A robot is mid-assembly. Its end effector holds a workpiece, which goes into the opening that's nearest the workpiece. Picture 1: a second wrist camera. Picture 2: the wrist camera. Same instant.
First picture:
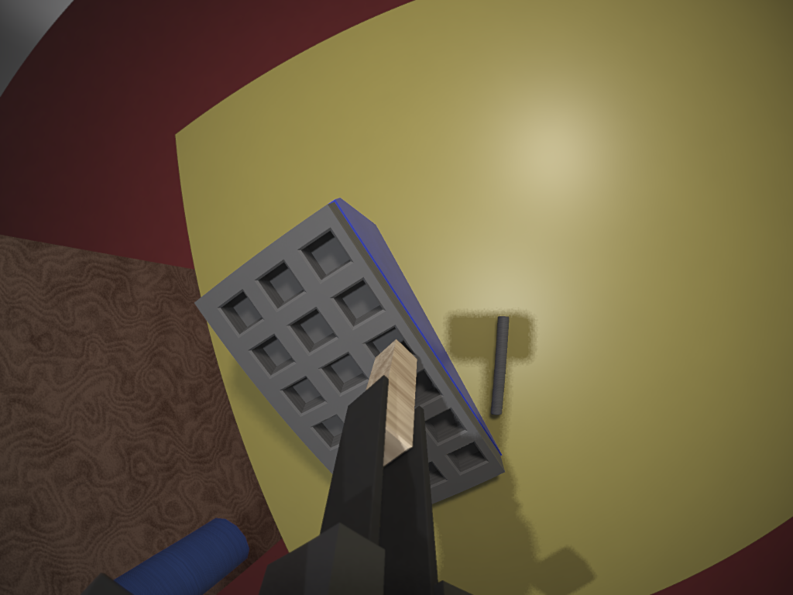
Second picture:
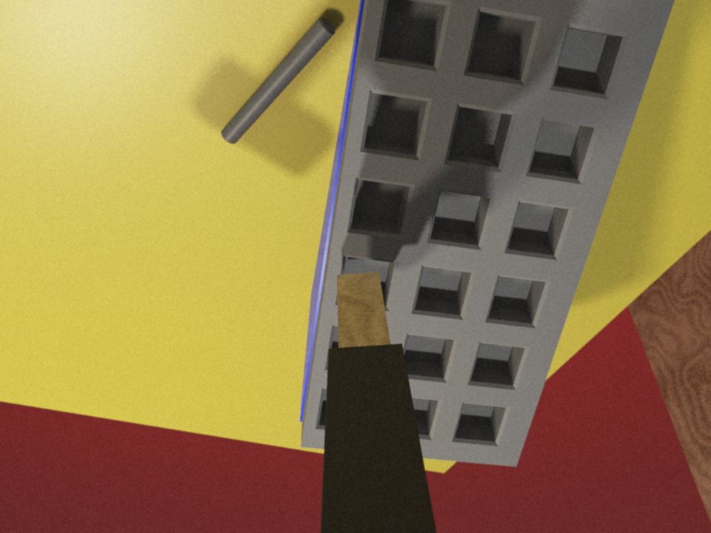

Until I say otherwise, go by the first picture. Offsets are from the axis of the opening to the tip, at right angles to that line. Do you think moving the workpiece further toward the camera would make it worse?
Yes
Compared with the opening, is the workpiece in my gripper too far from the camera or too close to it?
It's too close to the camera.
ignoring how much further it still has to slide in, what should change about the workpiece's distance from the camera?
make it farther
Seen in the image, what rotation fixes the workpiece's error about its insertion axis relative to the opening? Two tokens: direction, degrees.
clockwise 13
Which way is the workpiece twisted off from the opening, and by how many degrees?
Counterclockwise, 13°
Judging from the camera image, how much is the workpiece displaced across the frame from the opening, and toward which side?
4.5 mm toward the right
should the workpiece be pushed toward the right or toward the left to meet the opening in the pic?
toward the left
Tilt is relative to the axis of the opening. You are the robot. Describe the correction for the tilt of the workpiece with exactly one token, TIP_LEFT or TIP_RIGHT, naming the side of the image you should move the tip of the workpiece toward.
TIP_LEFT
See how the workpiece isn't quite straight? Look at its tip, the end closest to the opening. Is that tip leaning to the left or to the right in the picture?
Right
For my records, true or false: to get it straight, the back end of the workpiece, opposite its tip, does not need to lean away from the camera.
False
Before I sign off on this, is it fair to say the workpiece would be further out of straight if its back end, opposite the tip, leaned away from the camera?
No
